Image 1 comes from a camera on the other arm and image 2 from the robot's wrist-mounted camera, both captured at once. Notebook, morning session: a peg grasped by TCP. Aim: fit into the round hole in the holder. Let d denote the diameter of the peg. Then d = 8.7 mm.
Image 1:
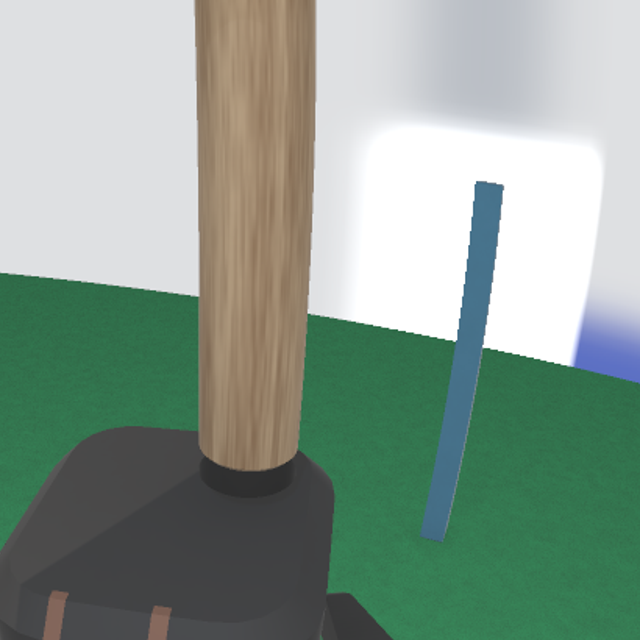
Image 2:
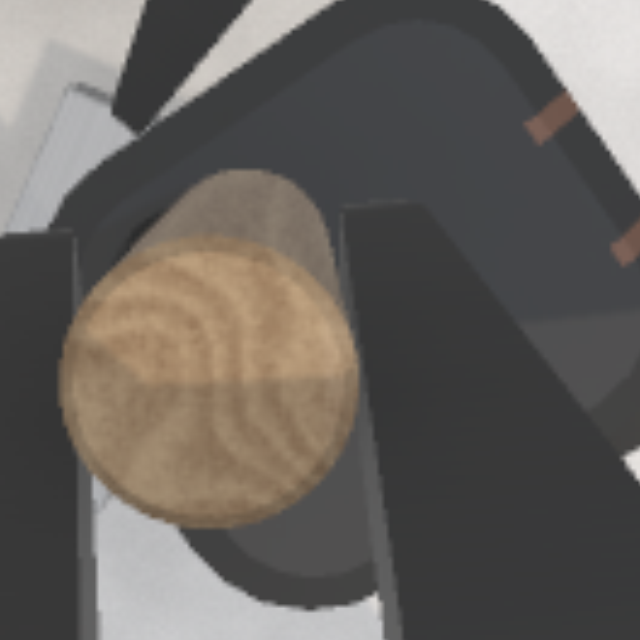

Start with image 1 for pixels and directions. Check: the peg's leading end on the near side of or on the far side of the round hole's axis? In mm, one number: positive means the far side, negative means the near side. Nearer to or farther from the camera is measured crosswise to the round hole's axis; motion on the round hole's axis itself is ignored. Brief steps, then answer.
Tip at [248, 448], round hole at [247, 469]
Gap along the axis ≈ 4.6 mm
Pushed straight in, it lands at [247, 490]
Its miss has a component of 21.3 px to the near side
Scale that way ≈ 6.03 px/mm
Offset = 21.3 / 6.03 = 3.5 mm
Final answer: -3.5
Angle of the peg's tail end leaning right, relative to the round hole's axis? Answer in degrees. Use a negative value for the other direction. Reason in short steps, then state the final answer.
Tip at [248, 448]
30 mm back along its center line: [256, 93]
If it were straight, that would be at [248, 94]
The difference has a component of 7.3 px right
At about 13.79 px/mm, that's 7.3 / 13.79 = 0.5 mm
Its tail end leans asin(0.5 / 30) = 1° that way, so its tip points left
Final answer: 1
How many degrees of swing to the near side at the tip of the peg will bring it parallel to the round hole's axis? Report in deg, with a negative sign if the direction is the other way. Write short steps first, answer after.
If it were straight, the peg would be seen about 58° from end-on
It's seen about 60° from end-on
Its tail end leans 60 - 58 = 2° to the far side, so its tip points to the near side
Final answer: -2
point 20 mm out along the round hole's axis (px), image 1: [250, 267]
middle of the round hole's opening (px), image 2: [195, 289]
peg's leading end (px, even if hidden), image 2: [245, 252]
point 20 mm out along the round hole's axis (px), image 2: [191, 327]
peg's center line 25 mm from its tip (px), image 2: [232, 297]
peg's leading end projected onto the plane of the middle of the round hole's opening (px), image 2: [244, 246]
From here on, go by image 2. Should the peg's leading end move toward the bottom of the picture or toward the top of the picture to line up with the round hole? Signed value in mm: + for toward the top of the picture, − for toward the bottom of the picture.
-2.4
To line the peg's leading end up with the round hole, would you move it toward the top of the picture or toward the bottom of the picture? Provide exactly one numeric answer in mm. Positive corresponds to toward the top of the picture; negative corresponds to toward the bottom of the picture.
-2.4
